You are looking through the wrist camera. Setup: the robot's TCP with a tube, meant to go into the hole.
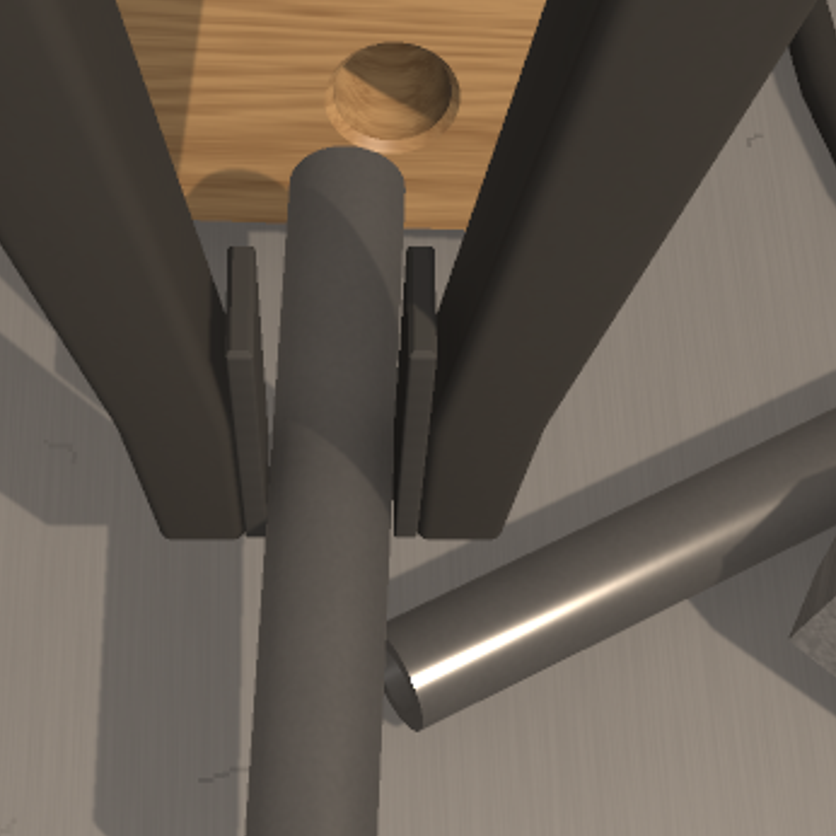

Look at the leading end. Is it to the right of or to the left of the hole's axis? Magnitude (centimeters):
Left, 0.50 cm
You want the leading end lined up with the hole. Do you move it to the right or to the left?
Right
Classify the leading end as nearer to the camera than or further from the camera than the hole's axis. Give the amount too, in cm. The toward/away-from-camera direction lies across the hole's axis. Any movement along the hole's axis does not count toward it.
Further, 0.02 cm
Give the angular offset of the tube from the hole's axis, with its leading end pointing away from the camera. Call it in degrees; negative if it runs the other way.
-4
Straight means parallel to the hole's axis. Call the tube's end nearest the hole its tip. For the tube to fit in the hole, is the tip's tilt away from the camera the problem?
No
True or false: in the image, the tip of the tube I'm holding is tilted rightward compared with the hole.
True
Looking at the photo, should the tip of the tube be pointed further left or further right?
It should be pointed further left.
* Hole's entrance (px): (392, 100)
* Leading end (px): (347, 188)
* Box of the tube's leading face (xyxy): [289, 145, 405, 227]
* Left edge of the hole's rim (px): (333, 100)
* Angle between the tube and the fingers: 93°
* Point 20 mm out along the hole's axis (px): (391, 238)
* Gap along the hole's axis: 1.28 cm
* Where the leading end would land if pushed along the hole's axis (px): (349, 101)
